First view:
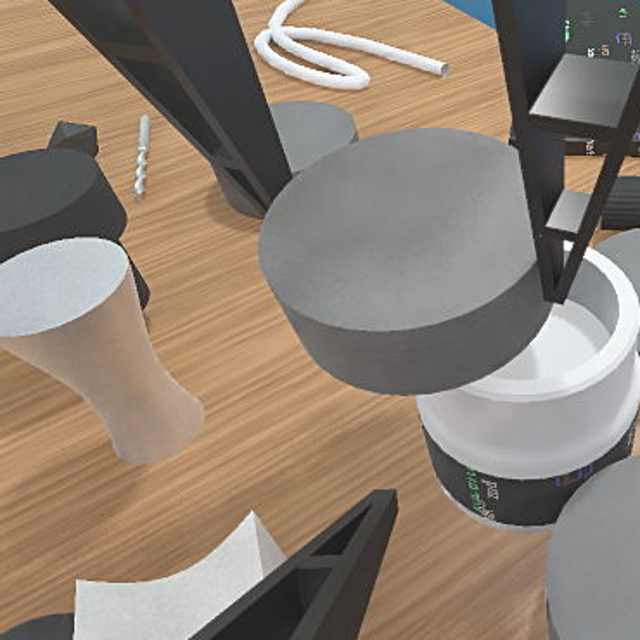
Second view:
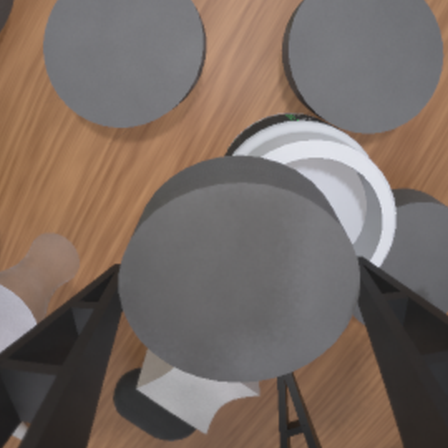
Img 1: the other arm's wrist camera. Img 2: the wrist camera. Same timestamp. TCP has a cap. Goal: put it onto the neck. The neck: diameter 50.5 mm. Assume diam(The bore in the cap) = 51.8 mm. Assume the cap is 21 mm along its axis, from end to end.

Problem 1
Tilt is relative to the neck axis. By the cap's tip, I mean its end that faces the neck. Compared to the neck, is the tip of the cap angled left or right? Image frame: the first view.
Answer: Right.
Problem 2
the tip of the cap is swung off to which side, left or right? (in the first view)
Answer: right
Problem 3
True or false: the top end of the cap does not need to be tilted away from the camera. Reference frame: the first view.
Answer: False
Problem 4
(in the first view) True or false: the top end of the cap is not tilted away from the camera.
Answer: True
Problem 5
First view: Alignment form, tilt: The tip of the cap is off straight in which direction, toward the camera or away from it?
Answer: The tip is off straight by 5° away from the camera.
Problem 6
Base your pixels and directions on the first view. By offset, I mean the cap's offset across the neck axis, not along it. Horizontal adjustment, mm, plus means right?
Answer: 20.5 mm
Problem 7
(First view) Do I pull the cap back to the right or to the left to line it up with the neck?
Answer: right
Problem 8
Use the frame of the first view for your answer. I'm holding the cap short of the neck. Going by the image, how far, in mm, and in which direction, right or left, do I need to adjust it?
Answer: 20.5 mm, right
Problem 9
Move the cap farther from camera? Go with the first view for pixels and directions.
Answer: No
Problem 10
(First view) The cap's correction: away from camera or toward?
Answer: Toward the camera.
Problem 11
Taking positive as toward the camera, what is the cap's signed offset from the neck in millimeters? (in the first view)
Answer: -5.9 mm
